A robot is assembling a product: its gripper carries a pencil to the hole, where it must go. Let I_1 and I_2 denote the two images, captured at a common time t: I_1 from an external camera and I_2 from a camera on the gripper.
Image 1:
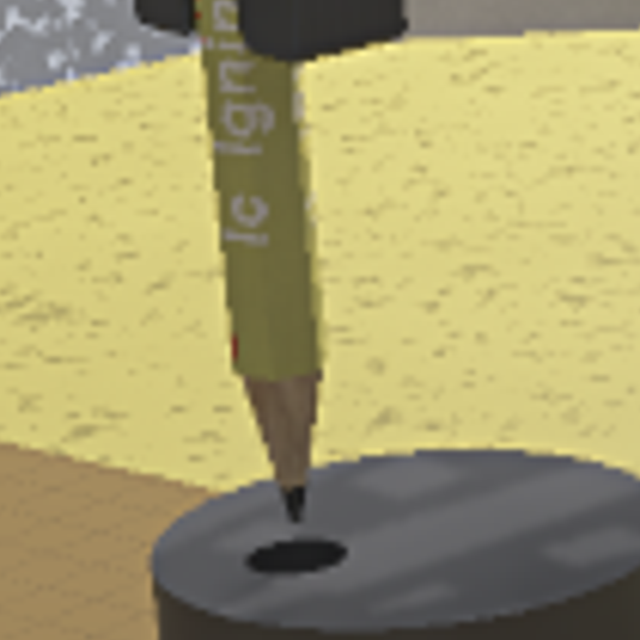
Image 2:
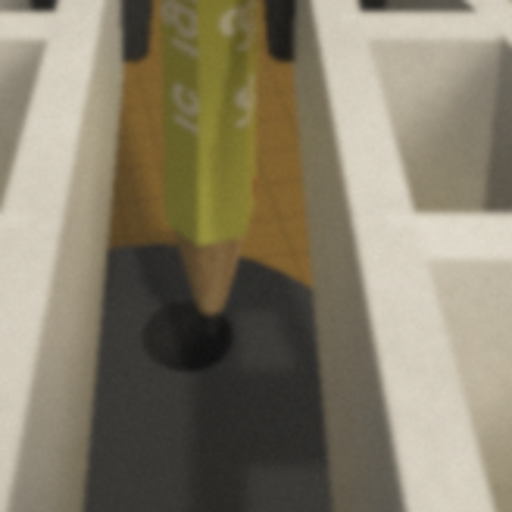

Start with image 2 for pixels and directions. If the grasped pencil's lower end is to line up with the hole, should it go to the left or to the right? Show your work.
Leading end at (210, 332), hole at (187, 335)
Gap along the axis ≈ 2.8 mm
Pushed straight in, it lands at (210, 349)
Its miss has a component of 22.7 px to the right
Scale that way ≈ 8.14 px/mm
Offset = 22.7 / 8.14 = 2.8 mm
=> Left

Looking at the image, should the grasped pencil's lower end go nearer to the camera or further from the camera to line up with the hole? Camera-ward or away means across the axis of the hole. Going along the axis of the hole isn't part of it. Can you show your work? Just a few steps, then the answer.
Image 2: leading end at (210, 332), hole at (187, 335)
Image 1: leading end at (296, 521), hole at (296, 556)
Let g be the gap along the axis, d the offset away from image 2's camera, and s the offset to the right in image 2
s ≈ 2.8 mm
In image 2 it looks 0.3 mm out along the axis: 0.7 g + 0.71 d - 0.01 s = 0.3
In image 1 it looks 3.8 mm out along the axis: 0.94 g - 0.19 d + 0.28 s = 3.8
Solving: g = 2.8 mm, d = -2.3 mm
=> Further

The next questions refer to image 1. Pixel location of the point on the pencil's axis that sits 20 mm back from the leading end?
(279, 346)

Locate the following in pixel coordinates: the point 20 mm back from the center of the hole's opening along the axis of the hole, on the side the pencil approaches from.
(279, 381)

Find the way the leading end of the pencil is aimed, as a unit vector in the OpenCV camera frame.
[0.03, 0.94, 0.34]

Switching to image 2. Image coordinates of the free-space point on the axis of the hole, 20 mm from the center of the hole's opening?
(186, 205)

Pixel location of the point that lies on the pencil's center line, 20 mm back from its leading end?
(210, 199)

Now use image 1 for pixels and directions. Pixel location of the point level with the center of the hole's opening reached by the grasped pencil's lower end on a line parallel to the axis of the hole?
(298, 545)
